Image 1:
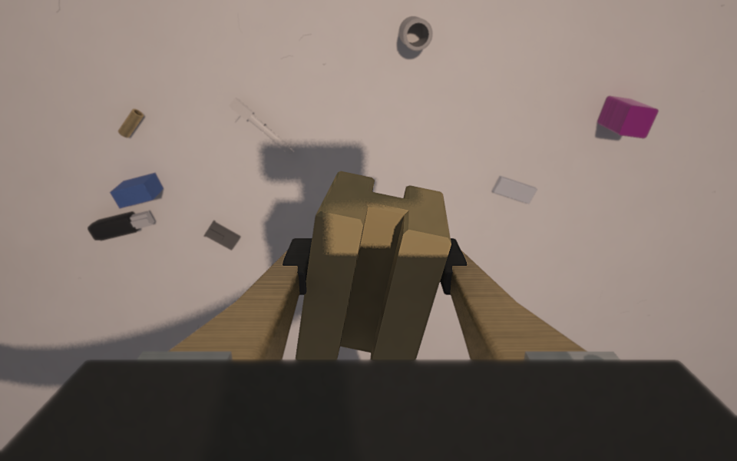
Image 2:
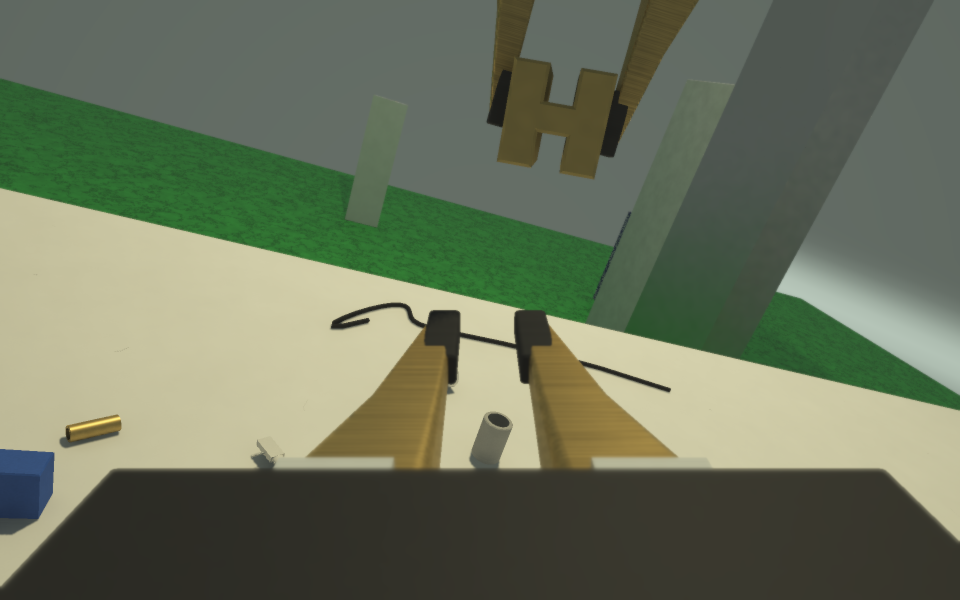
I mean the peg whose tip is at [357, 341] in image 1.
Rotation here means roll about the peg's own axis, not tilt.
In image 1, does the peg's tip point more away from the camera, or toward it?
away
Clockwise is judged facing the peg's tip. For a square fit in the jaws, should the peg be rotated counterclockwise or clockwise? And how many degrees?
6 deg clockwise
